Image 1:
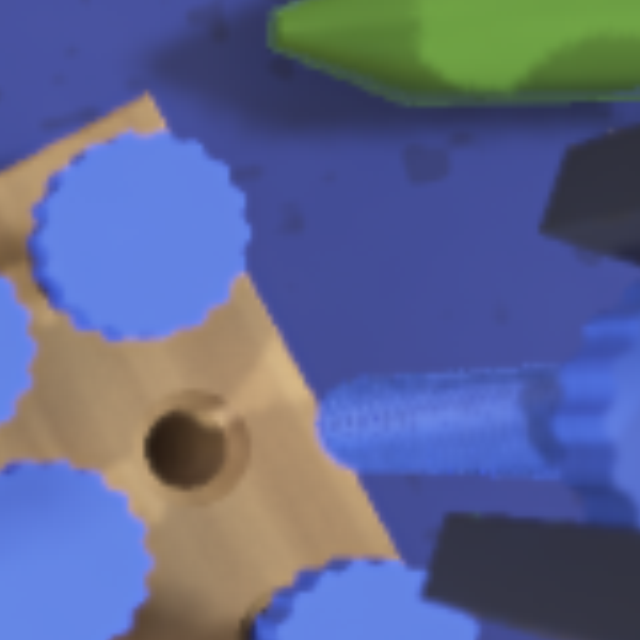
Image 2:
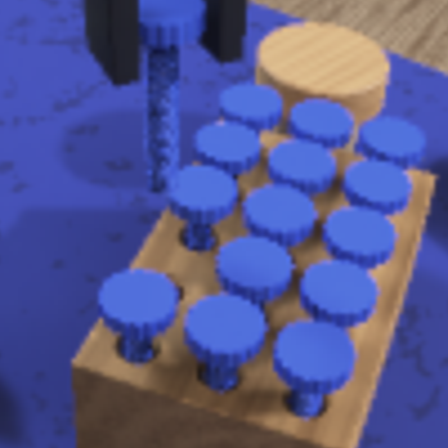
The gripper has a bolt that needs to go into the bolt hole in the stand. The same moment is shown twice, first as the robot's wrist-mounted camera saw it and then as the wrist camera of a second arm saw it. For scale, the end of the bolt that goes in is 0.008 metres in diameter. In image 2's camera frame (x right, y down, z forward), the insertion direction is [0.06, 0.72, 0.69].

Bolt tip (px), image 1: (360, 423)
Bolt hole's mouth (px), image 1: (191, 448)
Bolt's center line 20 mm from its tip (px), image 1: (490, 422)
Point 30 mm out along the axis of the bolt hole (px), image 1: (312, 448)
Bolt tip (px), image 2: (163, 186)
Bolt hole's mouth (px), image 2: (170, 289)
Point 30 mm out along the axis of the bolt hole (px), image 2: (173, 204)
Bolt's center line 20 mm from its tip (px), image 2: (162, 118)
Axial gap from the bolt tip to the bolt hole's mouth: 35.8 mm
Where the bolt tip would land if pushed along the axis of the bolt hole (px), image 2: (160, 289)
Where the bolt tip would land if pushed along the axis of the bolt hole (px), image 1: (207, 428)
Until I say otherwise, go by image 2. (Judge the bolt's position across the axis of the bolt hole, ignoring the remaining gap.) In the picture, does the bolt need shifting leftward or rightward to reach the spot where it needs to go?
It needs shifting rightward.
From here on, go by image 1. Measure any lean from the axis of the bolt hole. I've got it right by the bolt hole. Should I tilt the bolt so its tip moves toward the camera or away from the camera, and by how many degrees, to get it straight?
Tip away from the camera, 2°
